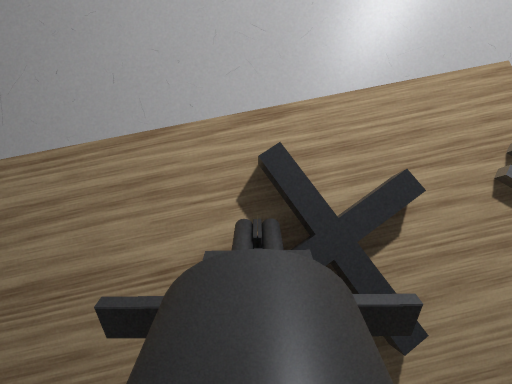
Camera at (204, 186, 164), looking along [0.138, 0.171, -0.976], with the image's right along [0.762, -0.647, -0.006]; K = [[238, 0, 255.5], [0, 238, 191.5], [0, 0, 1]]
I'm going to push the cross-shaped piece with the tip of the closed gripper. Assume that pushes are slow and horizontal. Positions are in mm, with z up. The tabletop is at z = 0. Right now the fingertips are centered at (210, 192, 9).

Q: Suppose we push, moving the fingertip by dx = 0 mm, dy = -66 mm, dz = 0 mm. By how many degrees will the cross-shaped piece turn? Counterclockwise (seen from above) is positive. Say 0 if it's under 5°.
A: 46
